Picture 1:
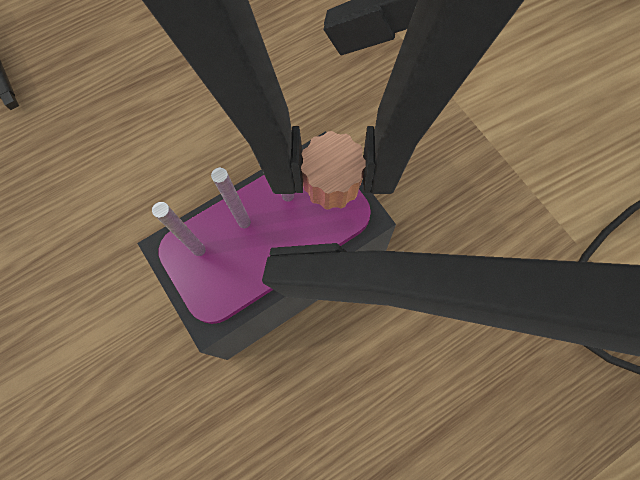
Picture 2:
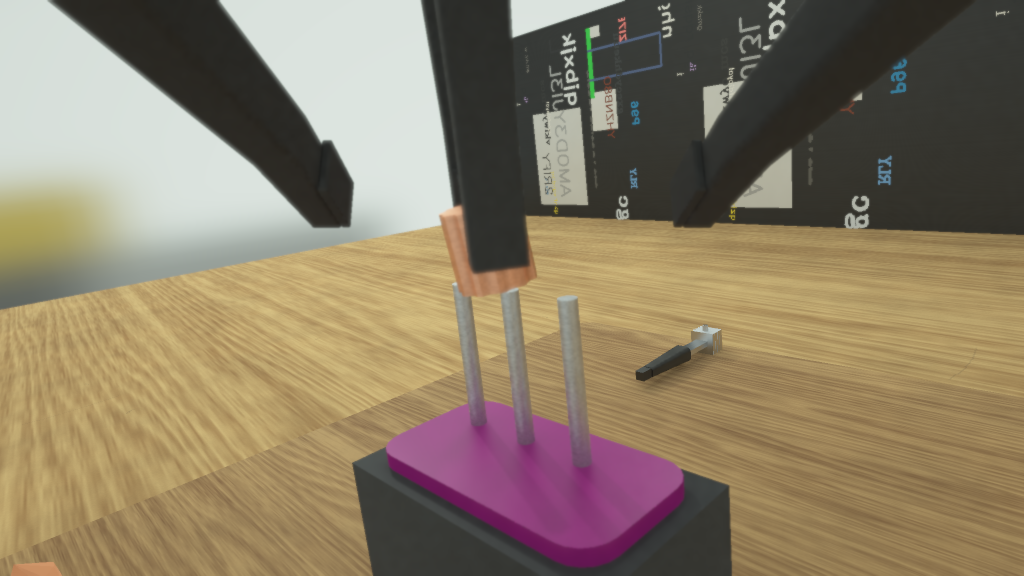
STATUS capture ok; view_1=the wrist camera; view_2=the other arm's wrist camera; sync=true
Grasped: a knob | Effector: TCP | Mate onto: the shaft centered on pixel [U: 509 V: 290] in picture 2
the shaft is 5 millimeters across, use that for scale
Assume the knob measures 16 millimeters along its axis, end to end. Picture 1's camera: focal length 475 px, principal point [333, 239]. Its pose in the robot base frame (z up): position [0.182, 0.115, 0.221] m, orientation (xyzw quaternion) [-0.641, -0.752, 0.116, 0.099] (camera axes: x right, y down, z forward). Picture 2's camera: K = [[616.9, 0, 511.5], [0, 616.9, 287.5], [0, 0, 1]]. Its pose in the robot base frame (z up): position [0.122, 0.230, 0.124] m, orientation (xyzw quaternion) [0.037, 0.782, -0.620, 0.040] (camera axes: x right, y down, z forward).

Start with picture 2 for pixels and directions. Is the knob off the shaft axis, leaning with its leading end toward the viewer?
no
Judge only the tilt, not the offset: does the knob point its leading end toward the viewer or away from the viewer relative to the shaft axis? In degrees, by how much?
away, 2°
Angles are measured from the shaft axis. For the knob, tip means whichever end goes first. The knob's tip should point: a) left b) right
a
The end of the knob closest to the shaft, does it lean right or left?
It leans right.
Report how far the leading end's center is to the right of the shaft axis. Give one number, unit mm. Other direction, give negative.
-2
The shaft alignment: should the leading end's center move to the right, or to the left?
right
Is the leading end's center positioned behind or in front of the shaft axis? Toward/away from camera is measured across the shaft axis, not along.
in front
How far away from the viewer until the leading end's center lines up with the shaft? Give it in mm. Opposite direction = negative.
36
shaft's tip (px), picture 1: [219, 175]
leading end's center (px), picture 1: [331, 181]
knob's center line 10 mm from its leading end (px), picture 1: [332, 170]
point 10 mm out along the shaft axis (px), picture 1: [211, 160]
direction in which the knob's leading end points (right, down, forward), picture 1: [-0.02, 0.18, 0.98]
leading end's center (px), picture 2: [498, 282]
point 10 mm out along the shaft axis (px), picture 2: [505, 253]
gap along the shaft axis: 10 mm
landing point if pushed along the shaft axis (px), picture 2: [503, 329]
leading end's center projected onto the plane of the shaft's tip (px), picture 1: [332, 195]
